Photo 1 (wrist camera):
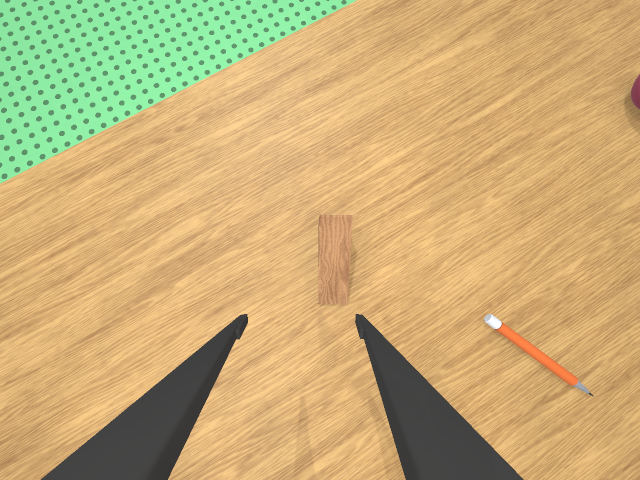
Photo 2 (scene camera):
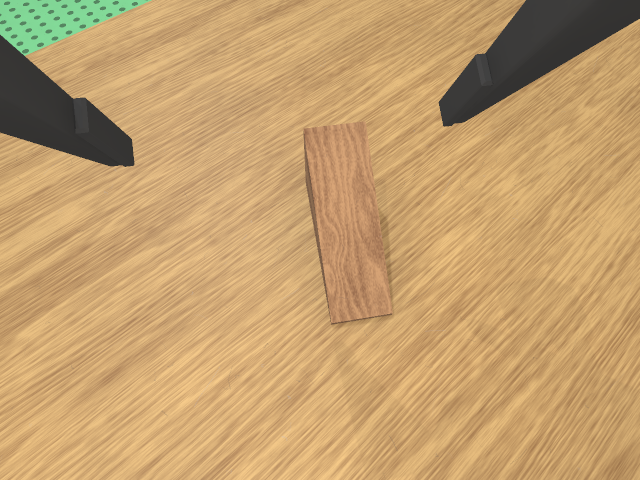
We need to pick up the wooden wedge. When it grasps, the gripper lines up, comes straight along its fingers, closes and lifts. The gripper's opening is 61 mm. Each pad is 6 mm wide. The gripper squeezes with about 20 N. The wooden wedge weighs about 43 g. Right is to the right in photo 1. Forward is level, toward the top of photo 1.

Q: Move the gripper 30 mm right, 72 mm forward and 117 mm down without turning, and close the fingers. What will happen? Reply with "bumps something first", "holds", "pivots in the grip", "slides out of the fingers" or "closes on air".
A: holds
